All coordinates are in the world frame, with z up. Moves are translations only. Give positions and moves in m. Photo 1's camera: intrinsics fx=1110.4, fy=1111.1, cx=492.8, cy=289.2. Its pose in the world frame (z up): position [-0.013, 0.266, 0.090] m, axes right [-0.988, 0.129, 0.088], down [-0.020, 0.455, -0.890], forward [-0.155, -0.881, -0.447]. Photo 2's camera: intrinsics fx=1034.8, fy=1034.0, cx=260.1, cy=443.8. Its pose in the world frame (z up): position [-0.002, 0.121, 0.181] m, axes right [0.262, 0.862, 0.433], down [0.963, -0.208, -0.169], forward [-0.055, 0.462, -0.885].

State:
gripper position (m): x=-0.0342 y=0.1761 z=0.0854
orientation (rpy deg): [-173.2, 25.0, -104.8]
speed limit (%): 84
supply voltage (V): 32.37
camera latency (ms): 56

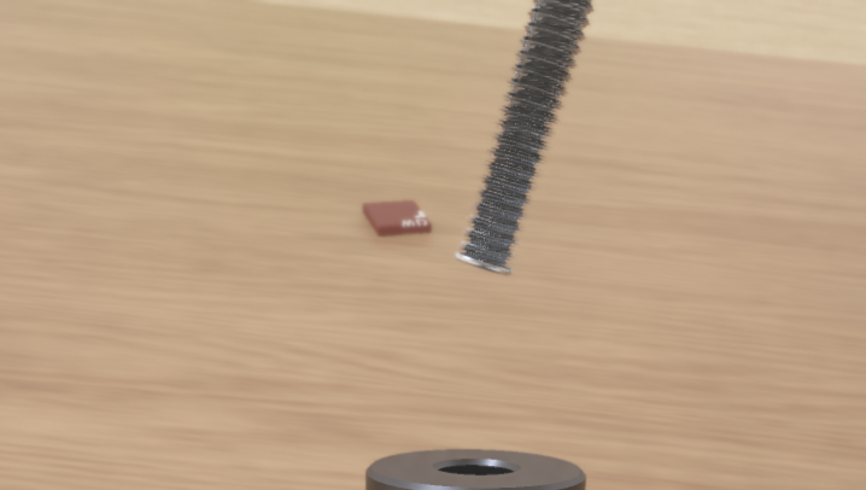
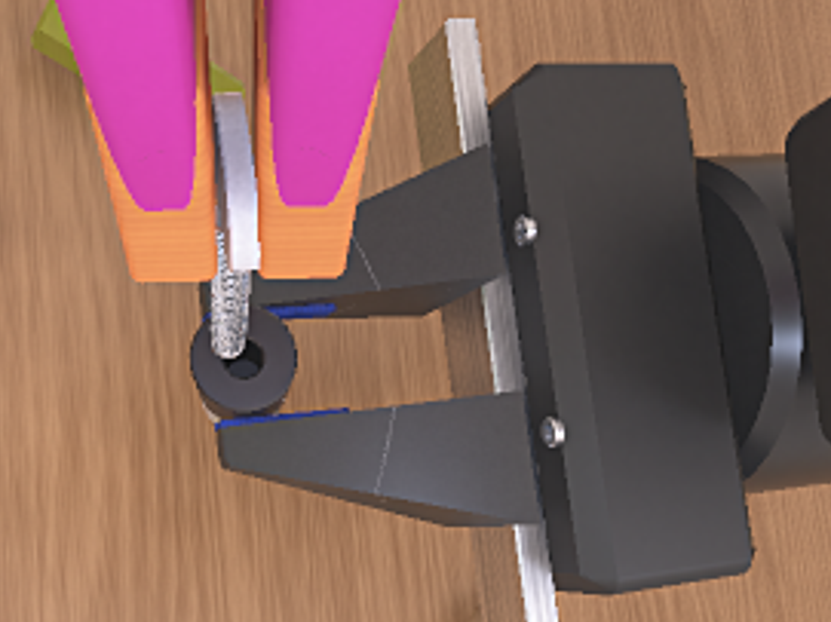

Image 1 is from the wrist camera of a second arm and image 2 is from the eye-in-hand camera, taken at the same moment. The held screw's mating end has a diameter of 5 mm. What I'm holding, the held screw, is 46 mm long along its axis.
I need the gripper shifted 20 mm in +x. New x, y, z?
x=-0.0142 y=0.1761 z=0.0854
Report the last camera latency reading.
56 ms
